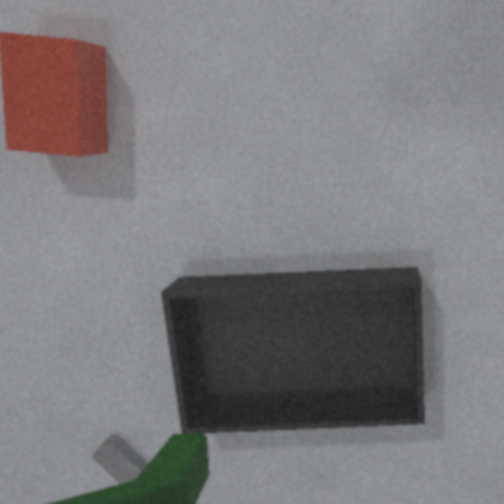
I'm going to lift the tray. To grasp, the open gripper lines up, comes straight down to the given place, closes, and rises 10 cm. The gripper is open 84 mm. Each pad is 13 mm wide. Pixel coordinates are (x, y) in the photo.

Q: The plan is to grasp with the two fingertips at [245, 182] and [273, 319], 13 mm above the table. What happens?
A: It's held firmly, and lifts cleanly.
